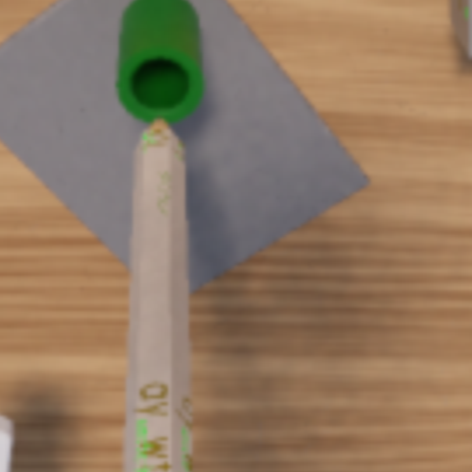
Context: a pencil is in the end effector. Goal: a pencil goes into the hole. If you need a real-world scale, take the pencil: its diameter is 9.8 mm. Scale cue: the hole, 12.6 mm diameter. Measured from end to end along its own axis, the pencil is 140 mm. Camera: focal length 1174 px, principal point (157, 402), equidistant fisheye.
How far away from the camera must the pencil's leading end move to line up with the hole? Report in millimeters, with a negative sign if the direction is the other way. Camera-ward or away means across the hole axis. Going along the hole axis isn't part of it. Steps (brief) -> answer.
Leading end at (159, 119), hole at (160, 86)
Gap along the axis ≈ 7.0 mm
Pushed straight in, it lands at (159, 104)
Its miss has a component of 17.5 px further from the camera
Scale that way ≈ 4.13 px/mm
Offset = 17.5 / 4.13 = 4.2 mm
Answer: -4.2
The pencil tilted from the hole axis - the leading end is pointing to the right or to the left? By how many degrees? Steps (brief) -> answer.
Leading end at (159, 119)
50 mm back along its center line: (159, 253)
If it were straight, that would be at (159, 255)
The difference has a component of 0.7 px to the left
At about 5.74 px/mm, that's 0.7 / 5.74 = 0.1 mm
Its back end leans asin(0.1 / 50) = 0° that way
Answer: 0°
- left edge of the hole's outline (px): (130, 86)
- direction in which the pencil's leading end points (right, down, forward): [0.00, -0.67, 0.75]
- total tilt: 1°
